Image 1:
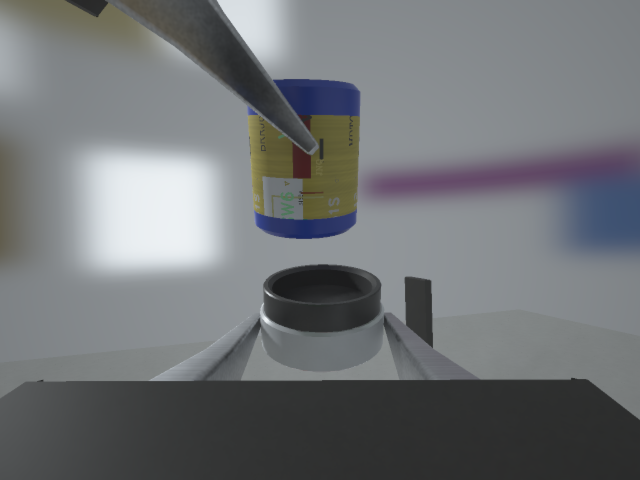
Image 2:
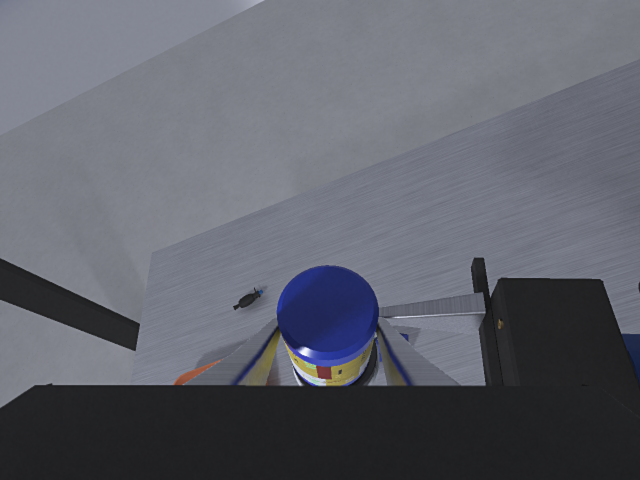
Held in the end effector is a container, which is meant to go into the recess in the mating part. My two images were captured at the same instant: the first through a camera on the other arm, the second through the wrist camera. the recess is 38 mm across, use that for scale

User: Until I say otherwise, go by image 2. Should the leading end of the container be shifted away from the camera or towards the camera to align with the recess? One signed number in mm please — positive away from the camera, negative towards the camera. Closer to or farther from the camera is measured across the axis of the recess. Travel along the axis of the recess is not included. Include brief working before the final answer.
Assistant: Image 2: leading end at (330, 348), recess at (333, 351)
Image 1: leading end at (306, 225), recess at (322, 281)
Let g be the gap along the axis, d the offset away from image 2's camera, and s the offset to the right in image 2
s ≈ -1.2 mm
In image 2 it looks 1.5 mm out along the axis: 0.32 g + 0.95 d + 0.01 s = 1.5
In image 1 it looks 20.2 mm out along the axis: 0.94 g + 0.13 d - 0.32 s = 20.2
Solving: g = 21.9 mm, d = -5.8 mm
=> 5.8
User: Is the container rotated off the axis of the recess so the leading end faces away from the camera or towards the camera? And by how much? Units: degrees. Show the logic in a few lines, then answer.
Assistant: If it were straight, the container would be seen about 19° from end-on
It's seen about 18° from end-on
Its rear end leans 19 - 18 = 1° towards the camera, so its leading end points away from the camera
=> away, 1°
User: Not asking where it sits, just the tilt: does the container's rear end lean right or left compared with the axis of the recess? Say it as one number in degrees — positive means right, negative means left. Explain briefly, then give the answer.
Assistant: Leading end at (330, 348)
30 mm back along its center line: (328, 324)
If it were straight, that would be at (322, 324)
The difference has a component of 5.9 px right
At about 2.58 px/mm, that's 5.9 / 2.58 = 2.3 mm
Its rear end leans asin(2.3 / 30) = 4° that way, so its leading end points left
=> 4
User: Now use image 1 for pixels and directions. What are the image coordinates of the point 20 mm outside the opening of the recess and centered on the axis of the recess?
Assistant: (322, 229)
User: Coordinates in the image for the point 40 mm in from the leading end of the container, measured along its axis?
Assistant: (304, 106)
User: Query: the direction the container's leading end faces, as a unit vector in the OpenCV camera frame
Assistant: [-0.01, 0.94, 0.33]
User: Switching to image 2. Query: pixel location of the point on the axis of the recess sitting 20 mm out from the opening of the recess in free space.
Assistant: (329, 338)
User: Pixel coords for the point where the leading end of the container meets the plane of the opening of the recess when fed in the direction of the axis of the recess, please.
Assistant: (334, 362)
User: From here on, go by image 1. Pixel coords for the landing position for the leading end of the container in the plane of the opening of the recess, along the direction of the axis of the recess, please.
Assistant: (307, 282)
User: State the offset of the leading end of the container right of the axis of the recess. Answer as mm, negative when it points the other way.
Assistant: -5.8
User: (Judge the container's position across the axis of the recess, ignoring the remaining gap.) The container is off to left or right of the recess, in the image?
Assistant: Left
